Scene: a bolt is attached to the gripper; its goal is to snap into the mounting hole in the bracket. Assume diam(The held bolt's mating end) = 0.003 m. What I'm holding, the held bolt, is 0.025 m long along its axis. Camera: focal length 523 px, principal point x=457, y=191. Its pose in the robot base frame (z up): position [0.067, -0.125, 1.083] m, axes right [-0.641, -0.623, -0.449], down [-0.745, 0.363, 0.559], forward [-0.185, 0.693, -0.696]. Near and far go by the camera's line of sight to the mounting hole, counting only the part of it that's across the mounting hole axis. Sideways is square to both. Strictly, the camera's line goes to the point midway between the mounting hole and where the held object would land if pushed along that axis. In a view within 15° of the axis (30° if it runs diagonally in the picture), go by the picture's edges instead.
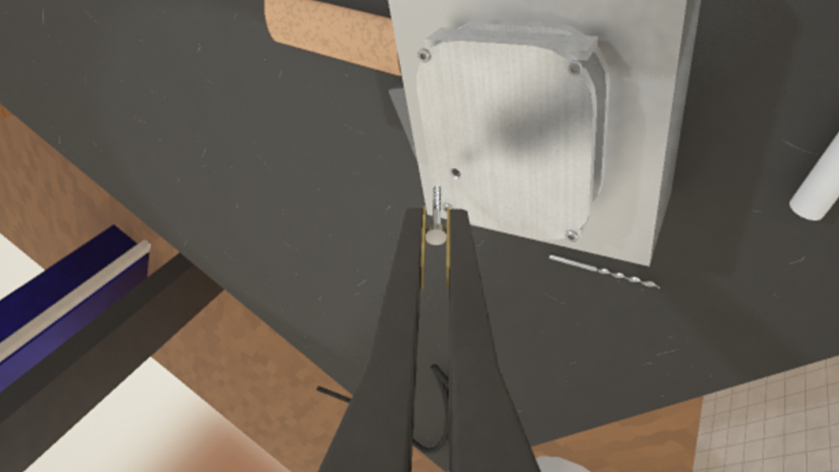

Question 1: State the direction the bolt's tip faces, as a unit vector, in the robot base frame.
[0.34, 0.31, -0.89]
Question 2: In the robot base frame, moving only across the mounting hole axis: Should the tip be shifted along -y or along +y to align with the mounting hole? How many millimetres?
1.7 mm -y
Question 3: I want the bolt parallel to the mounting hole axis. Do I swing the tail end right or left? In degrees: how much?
24° left
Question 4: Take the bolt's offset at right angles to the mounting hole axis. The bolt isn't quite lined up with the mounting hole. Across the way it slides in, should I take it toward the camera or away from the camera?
toward
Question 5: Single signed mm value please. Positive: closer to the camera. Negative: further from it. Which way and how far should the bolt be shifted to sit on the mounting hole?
1.4
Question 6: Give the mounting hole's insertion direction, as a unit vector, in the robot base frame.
[0.00, 0.00, -1.00]
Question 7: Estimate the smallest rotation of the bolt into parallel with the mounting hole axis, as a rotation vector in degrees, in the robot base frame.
[-19, 20, 0]
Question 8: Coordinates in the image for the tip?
x=437, y=187
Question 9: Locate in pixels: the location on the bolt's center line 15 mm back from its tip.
x=436, y=215
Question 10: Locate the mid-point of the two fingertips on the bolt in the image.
x=436, y=217
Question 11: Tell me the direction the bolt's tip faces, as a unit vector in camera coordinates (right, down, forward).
[-0.01, -0.64, 0.77]
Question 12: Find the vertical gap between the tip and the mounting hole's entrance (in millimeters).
10.2
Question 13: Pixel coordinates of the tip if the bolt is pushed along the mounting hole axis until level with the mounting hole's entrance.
x=450, y=172
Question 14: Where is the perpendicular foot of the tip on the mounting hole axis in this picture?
x=442, y=188
